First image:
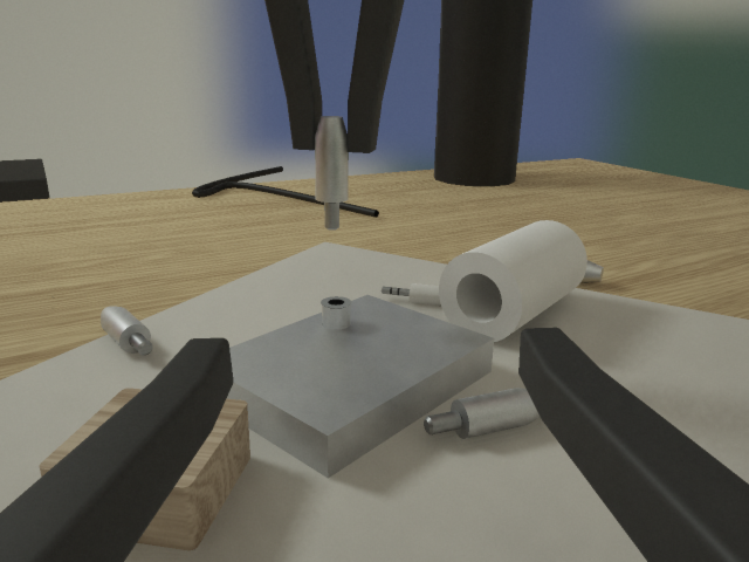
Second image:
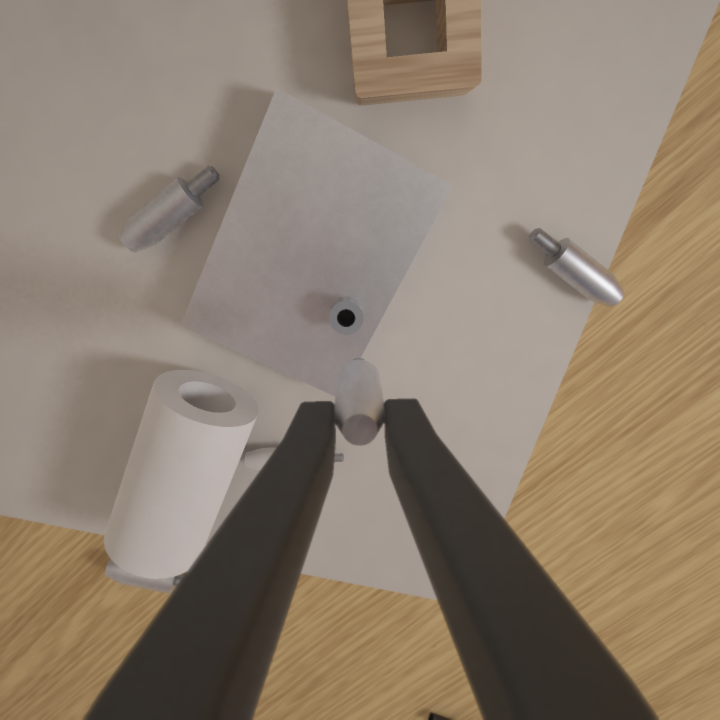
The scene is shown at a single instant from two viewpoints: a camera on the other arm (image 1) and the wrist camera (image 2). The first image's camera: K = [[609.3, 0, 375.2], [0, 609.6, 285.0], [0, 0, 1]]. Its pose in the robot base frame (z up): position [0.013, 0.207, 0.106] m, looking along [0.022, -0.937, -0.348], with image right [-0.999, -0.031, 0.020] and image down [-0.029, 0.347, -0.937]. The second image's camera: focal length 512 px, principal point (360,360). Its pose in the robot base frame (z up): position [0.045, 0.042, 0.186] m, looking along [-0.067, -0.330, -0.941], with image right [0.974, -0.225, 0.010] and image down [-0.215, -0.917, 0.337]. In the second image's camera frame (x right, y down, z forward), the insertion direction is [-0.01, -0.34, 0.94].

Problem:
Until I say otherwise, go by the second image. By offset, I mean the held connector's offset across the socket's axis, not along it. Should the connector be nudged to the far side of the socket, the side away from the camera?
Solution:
No
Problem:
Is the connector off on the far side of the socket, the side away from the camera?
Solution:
Yes
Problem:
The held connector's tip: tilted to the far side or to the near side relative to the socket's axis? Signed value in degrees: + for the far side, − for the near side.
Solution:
0
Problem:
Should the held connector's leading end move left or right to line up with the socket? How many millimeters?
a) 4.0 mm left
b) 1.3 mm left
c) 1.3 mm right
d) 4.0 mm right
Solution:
a
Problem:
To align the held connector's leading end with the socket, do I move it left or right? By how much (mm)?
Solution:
4.0 mm left
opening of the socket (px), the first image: (336,302)
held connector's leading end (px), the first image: (332,228)
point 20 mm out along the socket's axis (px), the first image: (336,250)
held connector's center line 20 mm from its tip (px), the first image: (331,174)
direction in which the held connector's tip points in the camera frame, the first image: [-0.02, 0.94, 0.35]
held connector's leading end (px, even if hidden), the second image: (358,365)
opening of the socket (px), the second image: (346,318)
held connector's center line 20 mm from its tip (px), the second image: (359,393)
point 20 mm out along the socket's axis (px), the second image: (345,335)
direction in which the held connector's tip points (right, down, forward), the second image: [-0.01, -0.34, 0.94]
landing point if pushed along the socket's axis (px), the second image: (357,339)
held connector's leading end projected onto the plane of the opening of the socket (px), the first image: (332,294)
